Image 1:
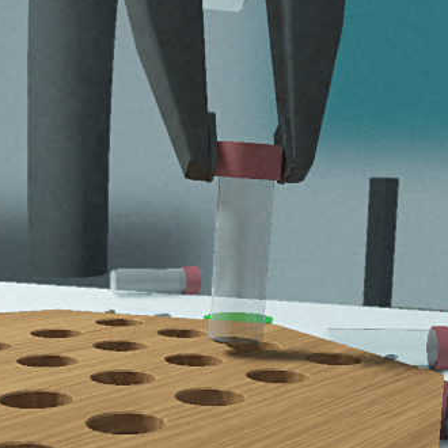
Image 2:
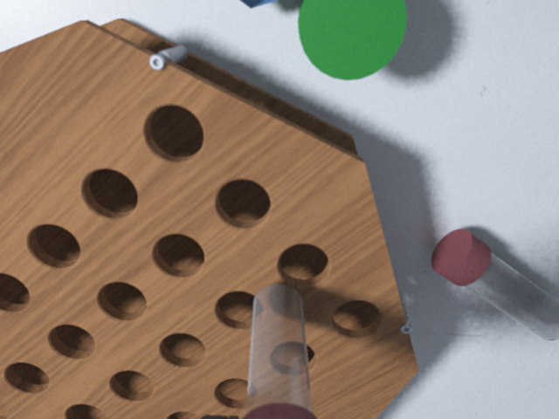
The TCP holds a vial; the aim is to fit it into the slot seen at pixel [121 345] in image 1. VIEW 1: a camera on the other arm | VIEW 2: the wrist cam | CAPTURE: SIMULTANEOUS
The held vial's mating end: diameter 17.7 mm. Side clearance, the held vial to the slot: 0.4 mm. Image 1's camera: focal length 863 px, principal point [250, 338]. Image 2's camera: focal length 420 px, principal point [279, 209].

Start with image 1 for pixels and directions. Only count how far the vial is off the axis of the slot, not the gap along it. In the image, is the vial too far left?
No
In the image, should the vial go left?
Yes
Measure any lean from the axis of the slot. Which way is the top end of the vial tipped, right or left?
It's tipped right.
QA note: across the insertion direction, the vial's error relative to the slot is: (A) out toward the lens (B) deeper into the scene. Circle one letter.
A
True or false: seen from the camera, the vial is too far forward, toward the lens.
True
